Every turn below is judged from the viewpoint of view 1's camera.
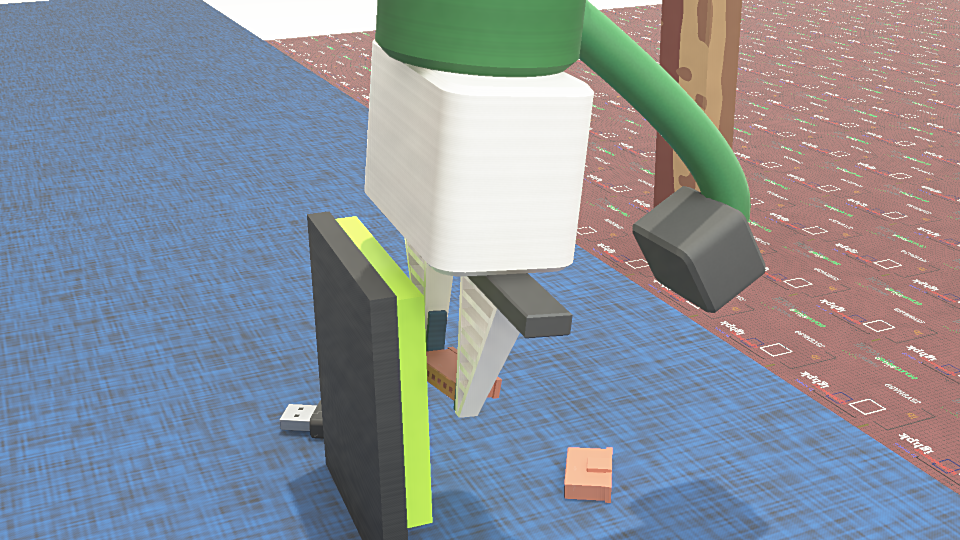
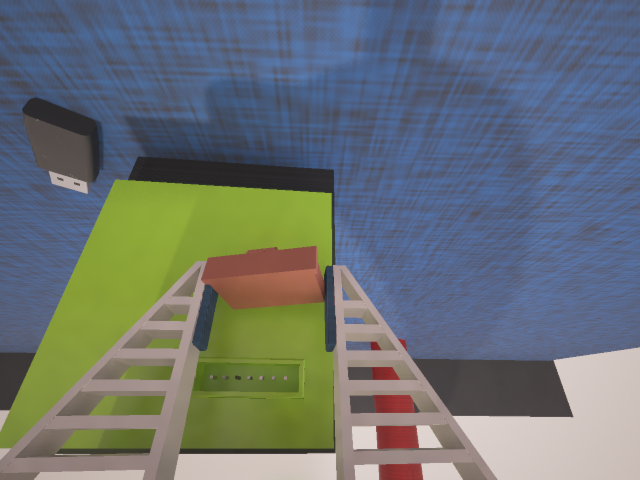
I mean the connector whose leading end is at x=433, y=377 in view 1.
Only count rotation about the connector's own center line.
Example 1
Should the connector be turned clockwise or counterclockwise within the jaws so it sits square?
Clockwise

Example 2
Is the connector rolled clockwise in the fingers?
No
